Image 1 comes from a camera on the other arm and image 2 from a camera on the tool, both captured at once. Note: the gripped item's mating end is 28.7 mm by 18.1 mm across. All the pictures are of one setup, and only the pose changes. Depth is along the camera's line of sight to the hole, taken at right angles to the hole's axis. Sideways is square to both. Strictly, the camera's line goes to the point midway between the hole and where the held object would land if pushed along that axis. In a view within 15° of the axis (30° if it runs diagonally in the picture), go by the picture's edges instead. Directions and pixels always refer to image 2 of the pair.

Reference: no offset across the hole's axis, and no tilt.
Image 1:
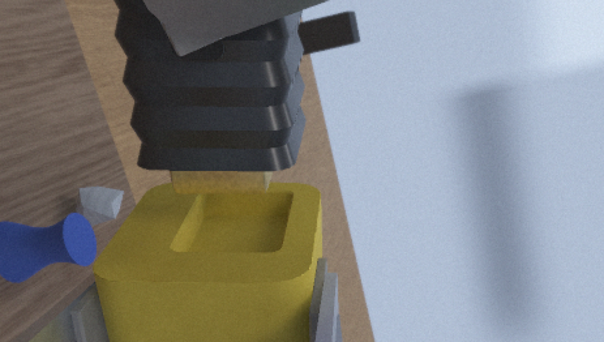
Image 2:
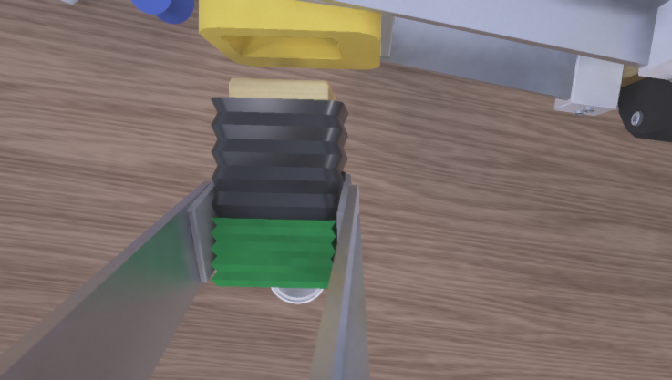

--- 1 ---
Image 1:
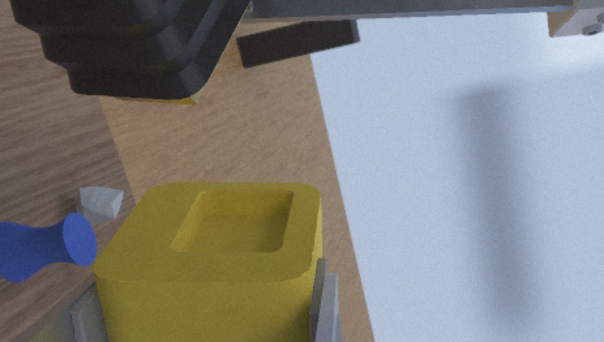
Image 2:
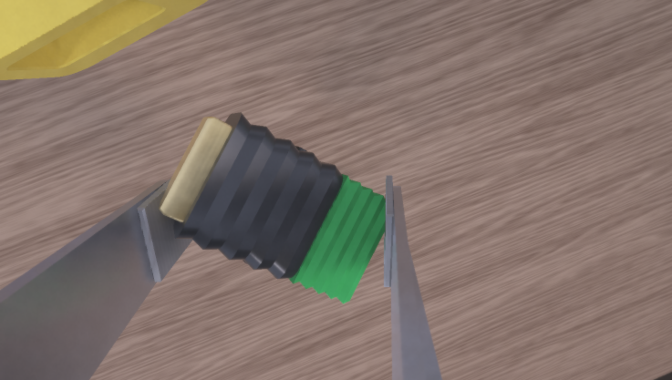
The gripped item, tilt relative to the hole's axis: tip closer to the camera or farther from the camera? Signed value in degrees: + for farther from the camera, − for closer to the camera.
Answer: -3
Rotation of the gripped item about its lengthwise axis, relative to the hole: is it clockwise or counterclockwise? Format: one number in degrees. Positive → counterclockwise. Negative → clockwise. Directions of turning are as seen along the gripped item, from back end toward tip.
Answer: -22
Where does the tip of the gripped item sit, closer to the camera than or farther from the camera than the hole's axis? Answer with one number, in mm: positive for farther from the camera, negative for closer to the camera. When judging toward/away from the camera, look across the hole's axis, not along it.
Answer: 6.6
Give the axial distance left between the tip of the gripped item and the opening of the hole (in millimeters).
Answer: 34.3 mm

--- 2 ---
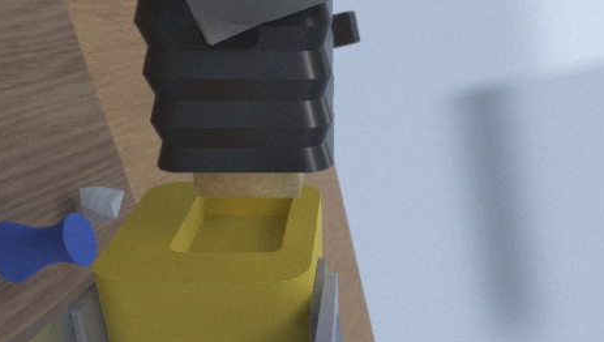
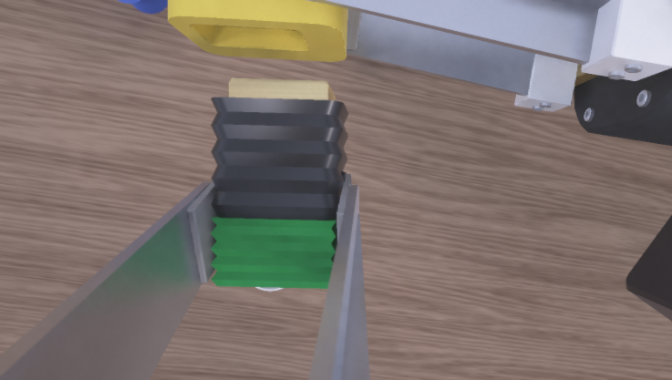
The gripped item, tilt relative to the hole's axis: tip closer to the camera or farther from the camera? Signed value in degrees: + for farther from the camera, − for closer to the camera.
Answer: 0
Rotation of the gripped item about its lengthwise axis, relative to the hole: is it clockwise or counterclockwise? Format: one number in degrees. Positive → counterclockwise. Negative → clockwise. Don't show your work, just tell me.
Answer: 2
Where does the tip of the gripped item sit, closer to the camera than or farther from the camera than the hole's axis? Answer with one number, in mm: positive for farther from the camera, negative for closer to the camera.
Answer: -9.3
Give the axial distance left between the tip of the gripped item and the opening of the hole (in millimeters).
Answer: 15.3 mm

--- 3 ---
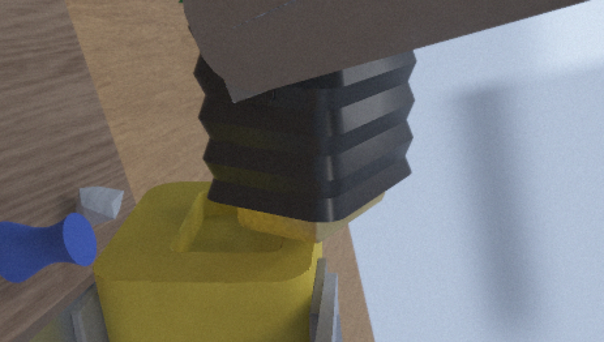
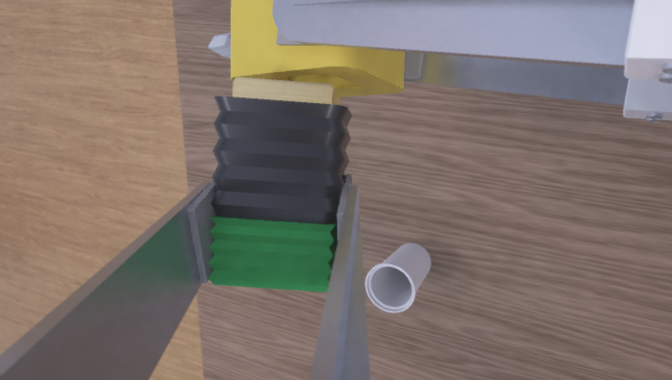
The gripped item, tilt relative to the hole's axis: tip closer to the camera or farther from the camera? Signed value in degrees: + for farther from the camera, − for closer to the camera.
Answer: -2
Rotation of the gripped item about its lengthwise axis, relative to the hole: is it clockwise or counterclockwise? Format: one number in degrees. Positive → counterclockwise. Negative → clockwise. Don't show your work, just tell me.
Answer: -28
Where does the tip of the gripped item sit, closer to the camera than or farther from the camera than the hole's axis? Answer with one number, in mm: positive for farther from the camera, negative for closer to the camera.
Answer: -18.4
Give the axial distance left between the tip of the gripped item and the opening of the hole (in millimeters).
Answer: 4.5 mm

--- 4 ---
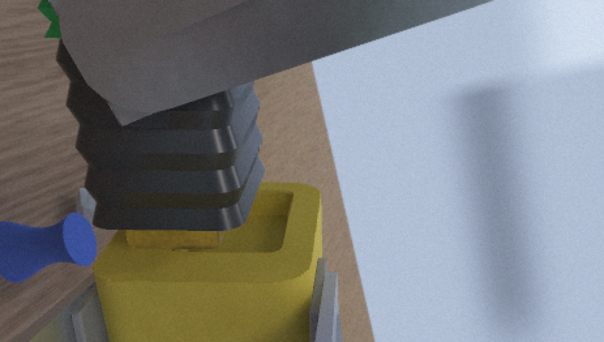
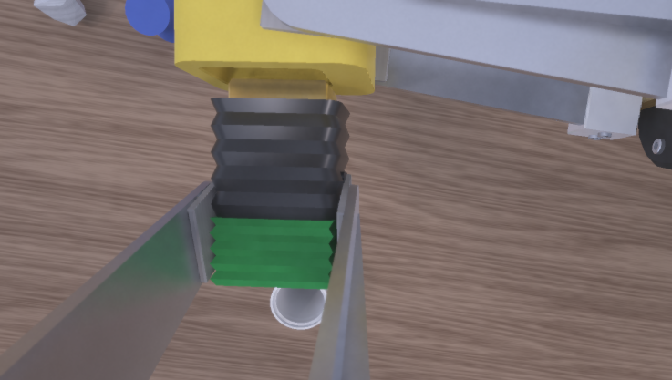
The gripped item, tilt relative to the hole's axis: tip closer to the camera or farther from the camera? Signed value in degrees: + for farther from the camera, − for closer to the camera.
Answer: 0
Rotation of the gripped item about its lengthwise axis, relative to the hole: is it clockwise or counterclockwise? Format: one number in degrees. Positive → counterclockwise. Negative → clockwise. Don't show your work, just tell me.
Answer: 0
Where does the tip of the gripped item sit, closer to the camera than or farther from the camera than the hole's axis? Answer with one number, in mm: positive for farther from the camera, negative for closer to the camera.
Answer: 8.8
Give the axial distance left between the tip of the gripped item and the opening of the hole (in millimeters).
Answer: 0.2 mm
